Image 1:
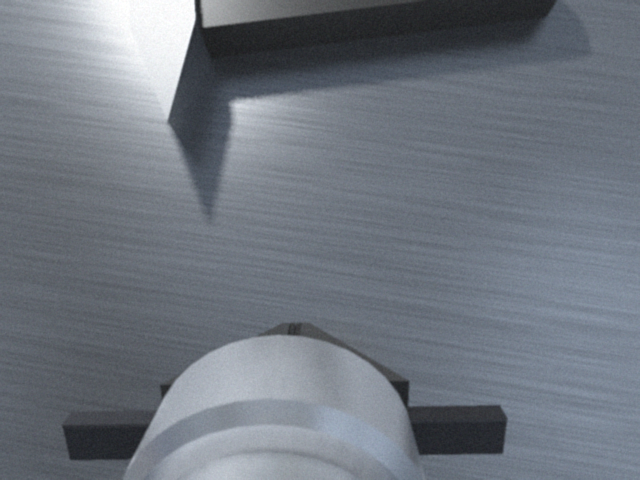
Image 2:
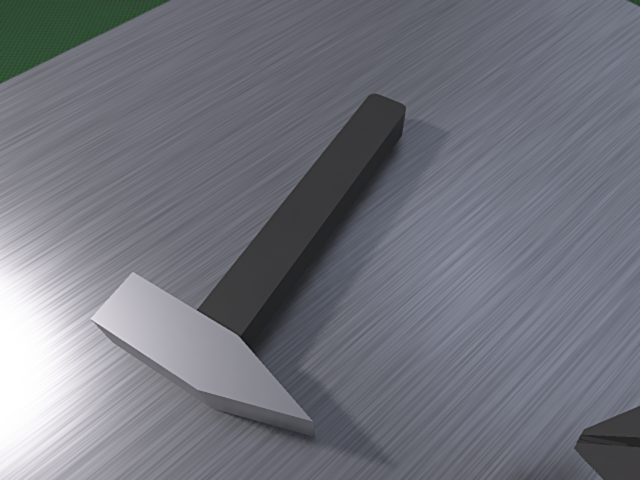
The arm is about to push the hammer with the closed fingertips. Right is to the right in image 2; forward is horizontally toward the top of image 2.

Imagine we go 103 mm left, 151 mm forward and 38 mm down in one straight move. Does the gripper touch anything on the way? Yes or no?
Yes
